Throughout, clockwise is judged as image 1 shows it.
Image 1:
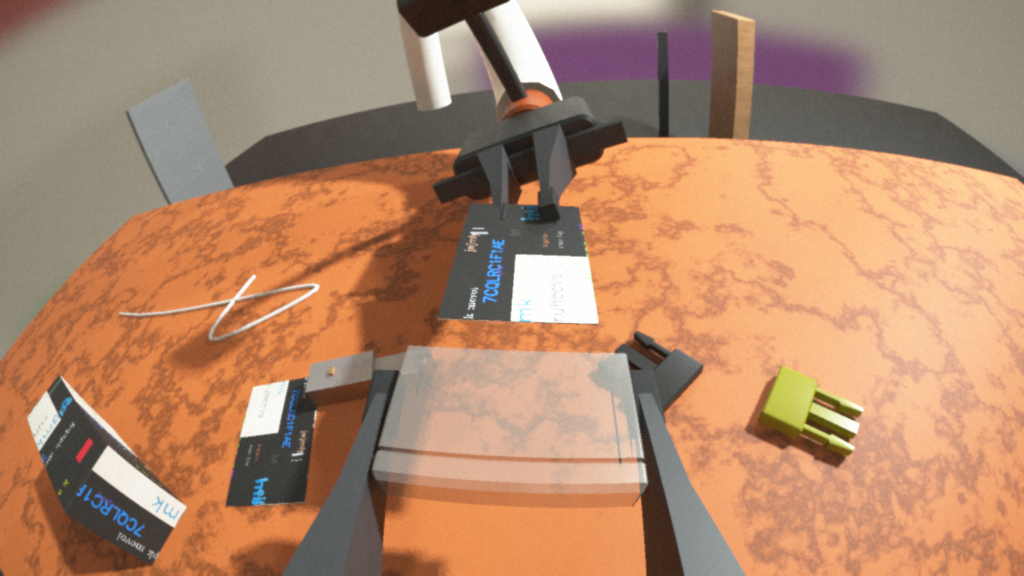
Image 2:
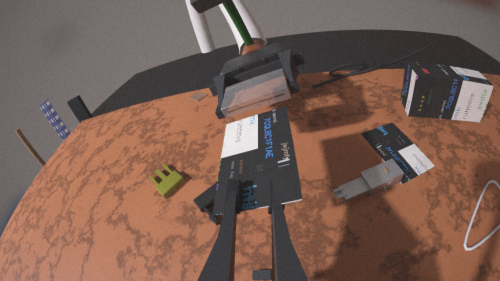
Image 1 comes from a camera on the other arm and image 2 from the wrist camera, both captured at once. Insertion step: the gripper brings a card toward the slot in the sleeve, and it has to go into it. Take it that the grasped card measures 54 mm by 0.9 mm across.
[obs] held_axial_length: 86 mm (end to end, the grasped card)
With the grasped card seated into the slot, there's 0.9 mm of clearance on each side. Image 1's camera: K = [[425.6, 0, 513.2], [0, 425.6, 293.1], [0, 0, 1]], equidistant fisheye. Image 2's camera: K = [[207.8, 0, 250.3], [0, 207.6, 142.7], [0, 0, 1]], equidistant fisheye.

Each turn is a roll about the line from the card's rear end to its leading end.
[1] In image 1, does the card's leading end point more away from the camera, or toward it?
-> toward
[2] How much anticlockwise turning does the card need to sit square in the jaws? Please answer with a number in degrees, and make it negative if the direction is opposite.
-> 22
